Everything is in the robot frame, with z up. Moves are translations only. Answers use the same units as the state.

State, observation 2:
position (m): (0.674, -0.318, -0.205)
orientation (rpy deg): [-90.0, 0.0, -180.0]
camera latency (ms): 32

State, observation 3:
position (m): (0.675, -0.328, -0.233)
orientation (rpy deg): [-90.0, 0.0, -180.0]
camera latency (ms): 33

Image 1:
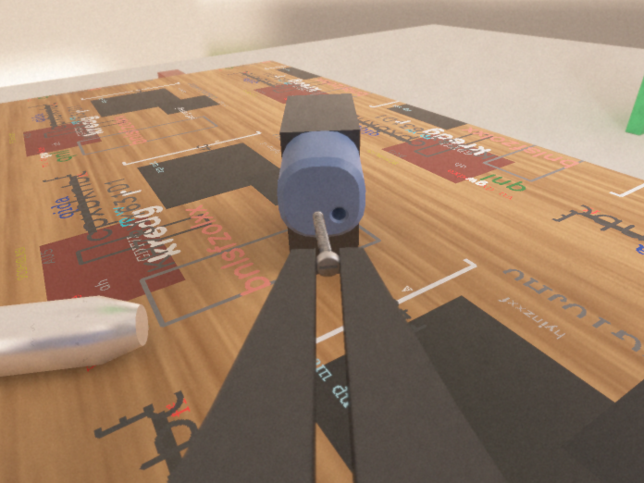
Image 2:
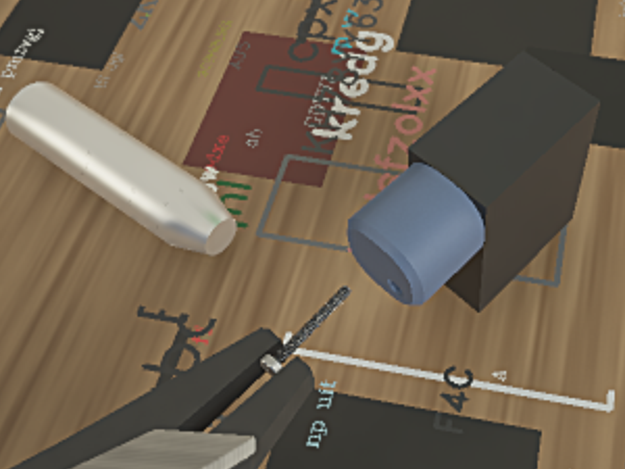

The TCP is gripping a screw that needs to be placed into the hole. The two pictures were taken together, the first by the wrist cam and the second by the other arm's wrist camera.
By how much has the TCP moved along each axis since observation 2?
(0.001, -0.010, -0.028)
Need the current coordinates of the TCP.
(0.675, -0.328, -0.233)
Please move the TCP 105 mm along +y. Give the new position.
(0.675, -0.223, -0.233)
